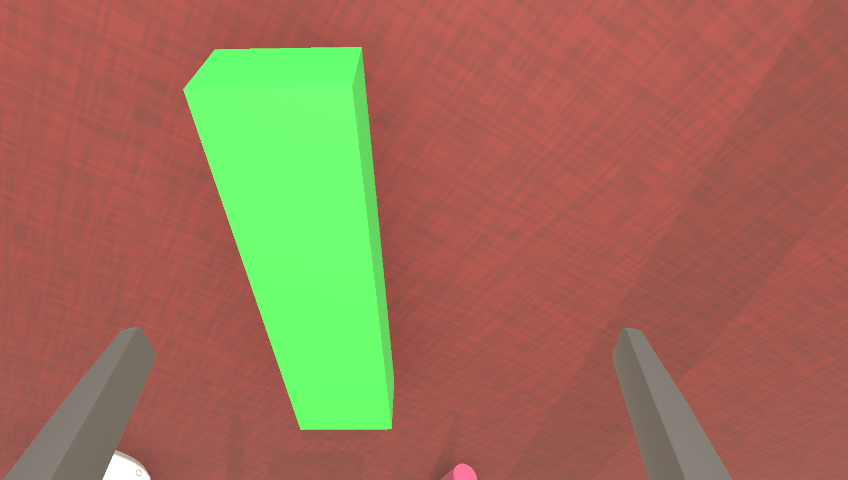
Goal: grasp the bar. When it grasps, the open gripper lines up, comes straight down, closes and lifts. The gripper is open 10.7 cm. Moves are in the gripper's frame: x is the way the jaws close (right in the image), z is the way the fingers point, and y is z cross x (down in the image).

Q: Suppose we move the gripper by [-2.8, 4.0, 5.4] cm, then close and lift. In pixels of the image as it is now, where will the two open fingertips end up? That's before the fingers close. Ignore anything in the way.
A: [171, 289] and [470, 289]

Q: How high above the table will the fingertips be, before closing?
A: 1.6 cm

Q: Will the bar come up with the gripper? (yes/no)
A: yes
